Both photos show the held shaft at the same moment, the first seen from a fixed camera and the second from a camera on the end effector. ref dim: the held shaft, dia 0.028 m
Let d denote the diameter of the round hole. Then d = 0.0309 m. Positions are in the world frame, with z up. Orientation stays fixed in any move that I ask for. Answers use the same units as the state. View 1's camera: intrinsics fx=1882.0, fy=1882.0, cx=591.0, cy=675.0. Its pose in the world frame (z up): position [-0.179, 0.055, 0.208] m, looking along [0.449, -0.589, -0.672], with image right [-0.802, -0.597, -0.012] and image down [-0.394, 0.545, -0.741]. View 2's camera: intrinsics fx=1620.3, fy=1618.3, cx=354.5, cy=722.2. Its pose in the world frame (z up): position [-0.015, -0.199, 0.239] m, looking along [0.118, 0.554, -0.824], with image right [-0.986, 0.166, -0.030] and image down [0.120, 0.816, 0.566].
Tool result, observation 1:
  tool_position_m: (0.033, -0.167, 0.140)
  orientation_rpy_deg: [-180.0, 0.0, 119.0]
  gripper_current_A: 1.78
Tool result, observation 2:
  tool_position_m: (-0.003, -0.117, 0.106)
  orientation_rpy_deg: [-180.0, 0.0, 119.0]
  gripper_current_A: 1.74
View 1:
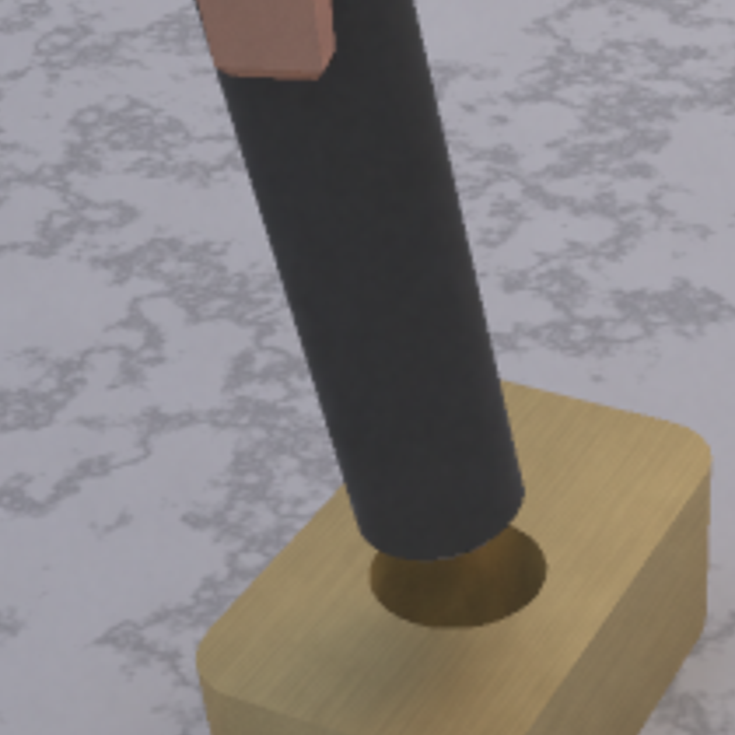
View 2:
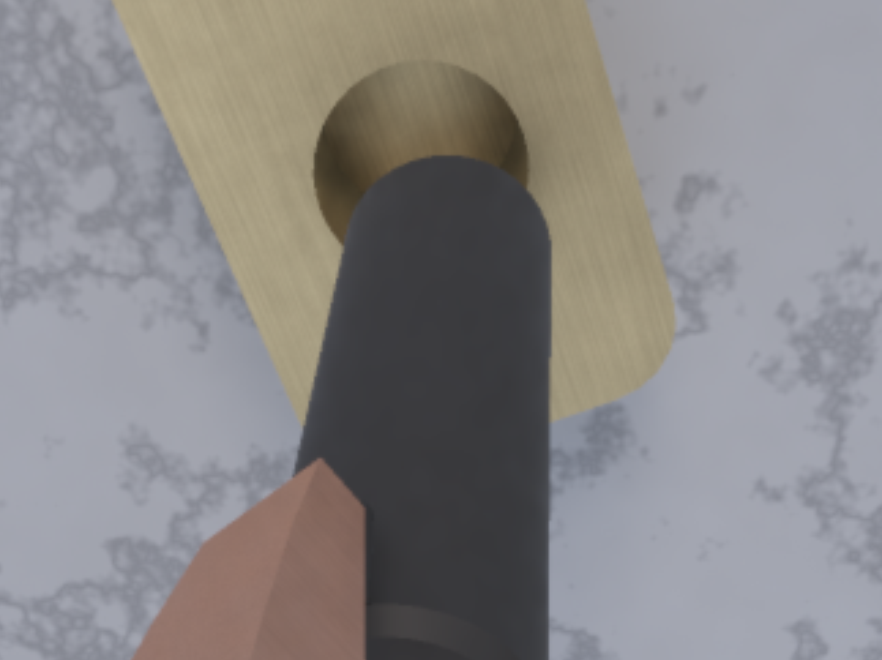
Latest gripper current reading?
1.74 A

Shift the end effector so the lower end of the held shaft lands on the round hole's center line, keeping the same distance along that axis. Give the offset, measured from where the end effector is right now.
(0.003, -0.006, 0.000)

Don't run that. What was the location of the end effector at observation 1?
(0.033, -0.167, 0.140)

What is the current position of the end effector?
(-0.003, -0.117, 0.106)
